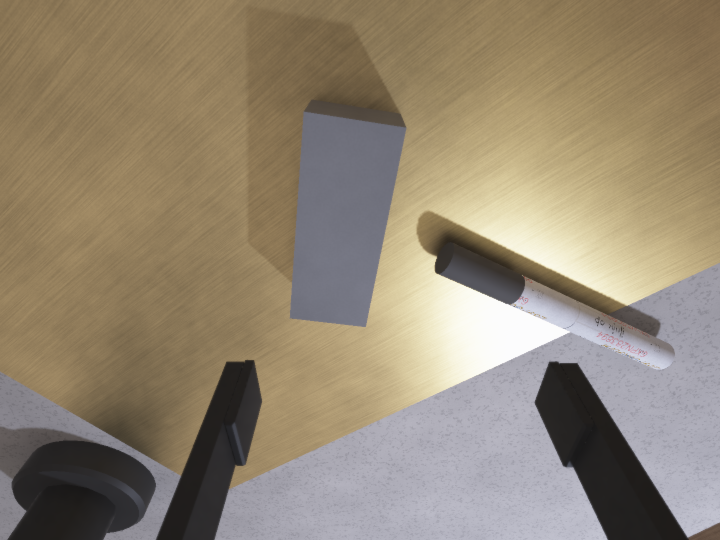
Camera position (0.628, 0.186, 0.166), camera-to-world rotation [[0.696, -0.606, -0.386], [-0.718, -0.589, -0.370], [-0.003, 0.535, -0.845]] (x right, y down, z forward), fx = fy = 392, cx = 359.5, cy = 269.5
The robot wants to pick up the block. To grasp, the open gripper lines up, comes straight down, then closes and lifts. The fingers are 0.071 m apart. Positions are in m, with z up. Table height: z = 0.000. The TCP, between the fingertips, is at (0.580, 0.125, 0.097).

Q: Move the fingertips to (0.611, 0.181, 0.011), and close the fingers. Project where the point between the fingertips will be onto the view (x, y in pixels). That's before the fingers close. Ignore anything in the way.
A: (336, 73)

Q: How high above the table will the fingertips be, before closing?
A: 0.011 m

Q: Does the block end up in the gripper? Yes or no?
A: No

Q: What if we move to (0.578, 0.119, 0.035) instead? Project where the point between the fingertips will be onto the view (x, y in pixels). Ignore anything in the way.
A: (394, 268)

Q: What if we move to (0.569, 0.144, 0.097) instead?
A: (313, 366)

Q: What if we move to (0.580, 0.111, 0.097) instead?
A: (435, 406)
